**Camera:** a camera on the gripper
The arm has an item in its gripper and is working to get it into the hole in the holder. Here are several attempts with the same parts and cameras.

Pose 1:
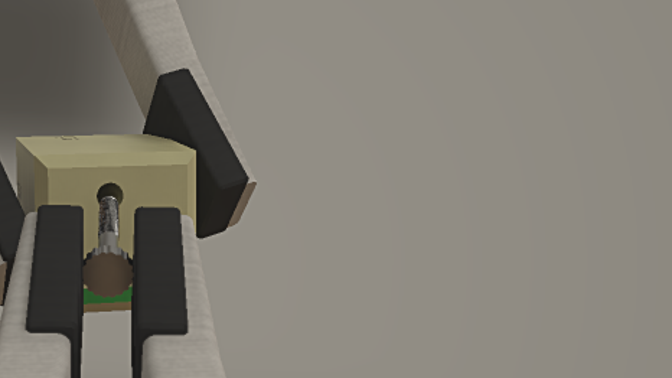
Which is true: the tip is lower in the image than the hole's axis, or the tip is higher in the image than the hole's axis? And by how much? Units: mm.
Higher, 0.2 mm
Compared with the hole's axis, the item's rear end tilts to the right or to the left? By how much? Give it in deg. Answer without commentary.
Left, 10°
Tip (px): x=109, y=204

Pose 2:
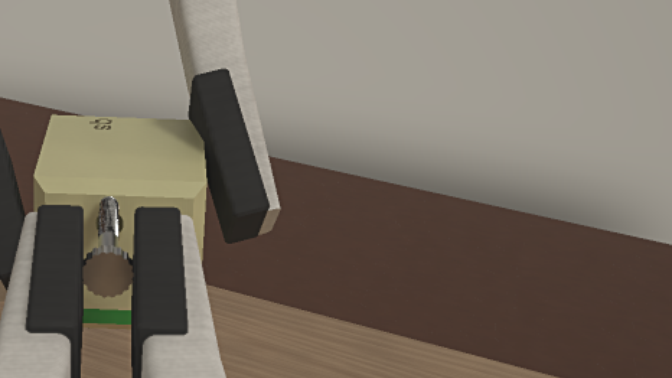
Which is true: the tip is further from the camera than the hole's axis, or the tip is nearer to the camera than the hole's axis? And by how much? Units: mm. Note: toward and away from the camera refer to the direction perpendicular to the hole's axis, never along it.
Nearer, 3.7 mm
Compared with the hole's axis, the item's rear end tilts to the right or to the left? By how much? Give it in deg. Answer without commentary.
Right, 3°
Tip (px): x=109, y=204
